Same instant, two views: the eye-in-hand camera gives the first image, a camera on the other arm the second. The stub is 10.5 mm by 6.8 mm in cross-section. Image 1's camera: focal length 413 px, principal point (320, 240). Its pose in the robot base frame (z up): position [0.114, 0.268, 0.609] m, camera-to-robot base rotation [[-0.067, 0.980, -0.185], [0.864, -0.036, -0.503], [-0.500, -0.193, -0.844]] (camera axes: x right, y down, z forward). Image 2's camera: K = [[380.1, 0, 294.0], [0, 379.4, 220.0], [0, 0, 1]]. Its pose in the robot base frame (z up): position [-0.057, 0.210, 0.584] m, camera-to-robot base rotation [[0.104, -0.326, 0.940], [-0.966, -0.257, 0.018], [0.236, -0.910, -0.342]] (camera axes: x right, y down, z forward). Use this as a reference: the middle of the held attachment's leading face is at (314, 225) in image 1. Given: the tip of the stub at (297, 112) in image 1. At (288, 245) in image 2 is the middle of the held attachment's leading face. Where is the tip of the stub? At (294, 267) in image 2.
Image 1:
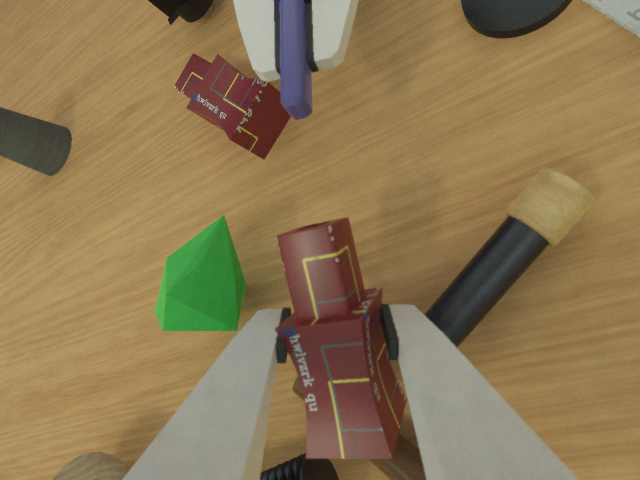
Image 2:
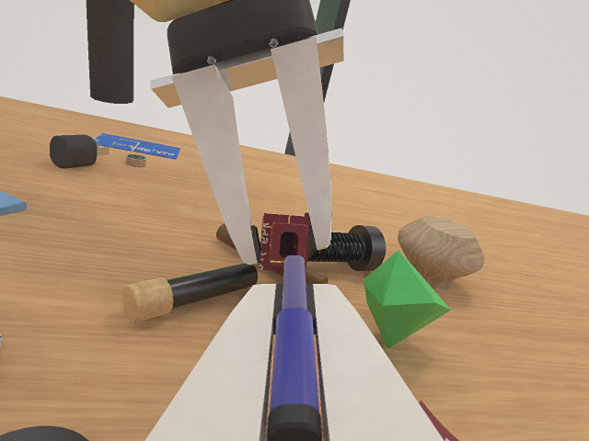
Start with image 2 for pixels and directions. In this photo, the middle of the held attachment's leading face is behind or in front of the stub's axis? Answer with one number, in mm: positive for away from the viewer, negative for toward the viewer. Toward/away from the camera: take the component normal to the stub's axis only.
5.2
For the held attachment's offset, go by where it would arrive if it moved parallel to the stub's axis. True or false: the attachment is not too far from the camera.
False
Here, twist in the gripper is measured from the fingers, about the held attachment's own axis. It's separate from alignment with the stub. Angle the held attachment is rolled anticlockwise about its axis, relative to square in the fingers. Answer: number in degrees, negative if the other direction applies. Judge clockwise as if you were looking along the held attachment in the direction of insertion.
18
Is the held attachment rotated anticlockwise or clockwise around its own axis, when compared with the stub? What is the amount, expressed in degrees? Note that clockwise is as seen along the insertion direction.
Anticlockwise, 5 degrees
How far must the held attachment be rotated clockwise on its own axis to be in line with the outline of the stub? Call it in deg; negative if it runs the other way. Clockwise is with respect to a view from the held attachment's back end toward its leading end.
5
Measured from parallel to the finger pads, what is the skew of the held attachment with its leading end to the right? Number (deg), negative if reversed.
10
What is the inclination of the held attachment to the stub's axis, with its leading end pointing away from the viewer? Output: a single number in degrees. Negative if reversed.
-21
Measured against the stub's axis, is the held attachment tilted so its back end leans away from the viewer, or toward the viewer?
Away
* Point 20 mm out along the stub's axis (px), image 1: (298, 182)
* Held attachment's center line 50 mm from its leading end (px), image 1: (355, 403)
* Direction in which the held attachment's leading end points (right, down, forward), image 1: [-0.22, -0.97, -0.09]
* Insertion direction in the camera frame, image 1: [-0.03, -0.97, 0.23]
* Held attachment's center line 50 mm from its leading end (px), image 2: (281, 240)
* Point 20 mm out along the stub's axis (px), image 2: (294, 243)
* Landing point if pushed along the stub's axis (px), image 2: (287, 280)
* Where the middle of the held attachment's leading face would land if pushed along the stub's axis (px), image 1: (311, 120)
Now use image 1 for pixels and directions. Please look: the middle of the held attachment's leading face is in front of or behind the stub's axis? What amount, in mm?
Behind, 4.2 mm
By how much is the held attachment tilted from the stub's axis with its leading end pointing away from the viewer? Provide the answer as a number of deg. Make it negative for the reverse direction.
-18
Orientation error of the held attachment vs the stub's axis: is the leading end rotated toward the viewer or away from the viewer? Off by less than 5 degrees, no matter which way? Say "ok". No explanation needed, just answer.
Toward
